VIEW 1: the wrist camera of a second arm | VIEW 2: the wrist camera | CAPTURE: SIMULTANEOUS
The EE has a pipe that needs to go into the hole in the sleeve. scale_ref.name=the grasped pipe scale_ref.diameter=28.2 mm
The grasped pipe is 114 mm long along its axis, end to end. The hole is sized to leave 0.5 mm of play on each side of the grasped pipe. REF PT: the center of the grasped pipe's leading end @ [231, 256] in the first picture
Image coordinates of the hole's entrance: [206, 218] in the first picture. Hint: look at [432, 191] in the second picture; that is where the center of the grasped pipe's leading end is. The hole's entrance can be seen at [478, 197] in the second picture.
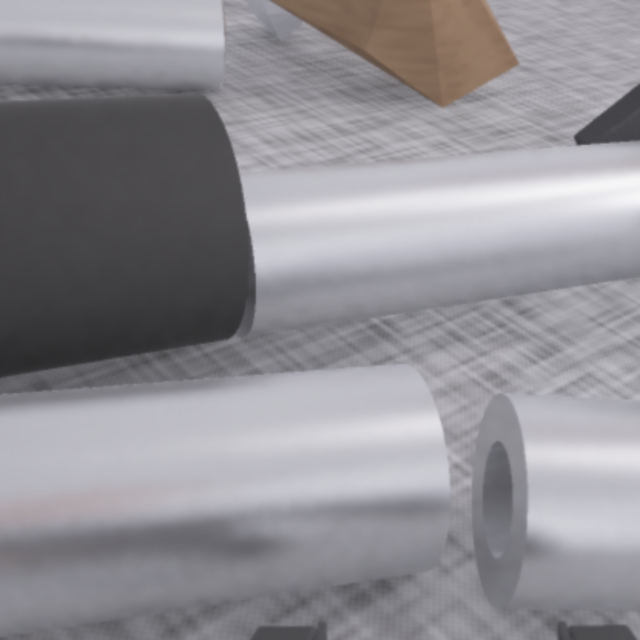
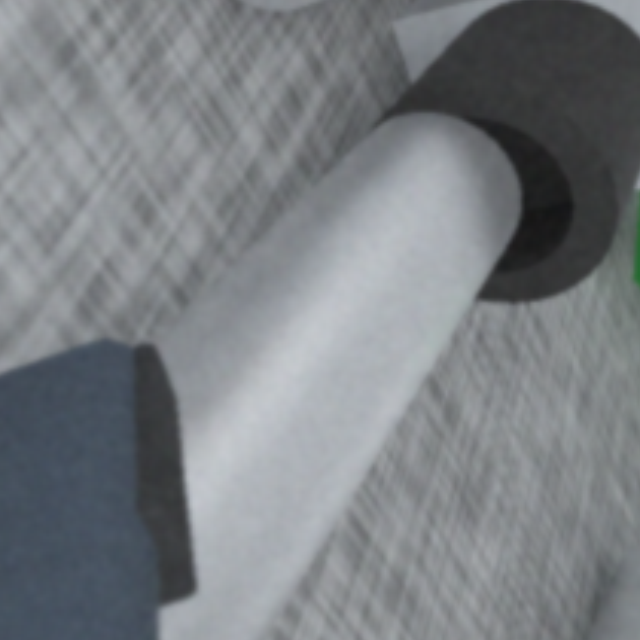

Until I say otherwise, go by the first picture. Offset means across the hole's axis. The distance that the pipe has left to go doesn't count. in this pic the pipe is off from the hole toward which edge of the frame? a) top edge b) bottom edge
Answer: b
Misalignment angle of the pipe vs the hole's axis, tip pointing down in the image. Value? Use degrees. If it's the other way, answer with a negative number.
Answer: 0
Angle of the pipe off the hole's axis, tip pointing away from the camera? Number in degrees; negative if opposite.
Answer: 4
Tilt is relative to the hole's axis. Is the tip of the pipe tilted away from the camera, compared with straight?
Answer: Yes
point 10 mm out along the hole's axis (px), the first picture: [261, 213]
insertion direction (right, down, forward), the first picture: [-0.88, 0.14, -0.45]
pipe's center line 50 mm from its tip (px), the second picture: [301, 351]
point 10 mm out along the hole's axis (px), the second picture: [459, 226]
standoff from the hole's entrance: 3.5 mm
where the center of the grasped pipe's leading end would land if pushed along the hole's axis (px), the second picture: [439, 182]
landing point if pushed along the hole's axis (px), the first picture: [211, 258]
